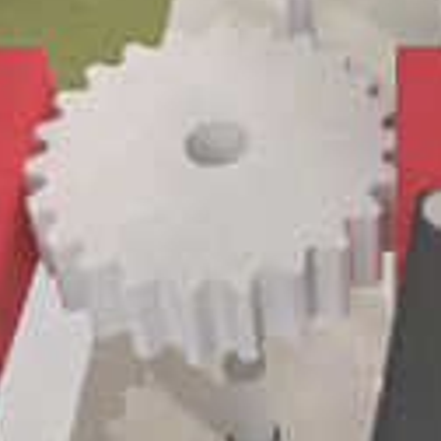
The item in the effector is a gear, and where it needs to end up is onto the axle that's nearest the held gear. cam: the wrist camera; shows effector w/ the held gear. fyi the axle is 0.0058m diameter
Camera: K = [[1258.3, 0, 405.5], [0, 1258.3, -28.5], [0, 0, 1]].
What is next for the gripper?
It's lined up and straight, so push it straight on.
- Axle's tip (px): (244, 364)
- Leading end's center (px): (225, 212)
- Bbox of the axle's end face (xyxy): [221, 345, 266, 383]
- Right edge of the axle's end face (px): (266, 360)
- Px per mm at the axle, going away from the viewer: 6.5
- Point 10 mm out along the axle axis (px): (238, 315)
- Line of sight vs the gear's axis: 42.3 degrees
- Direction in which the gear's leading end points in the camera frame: [0.00, 0.79, 0.61]
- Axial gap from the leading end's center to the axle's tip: 28.9 mm
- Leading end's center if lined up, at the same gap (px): (224, 213)
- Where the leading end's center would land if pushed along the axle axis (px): (244, 363)
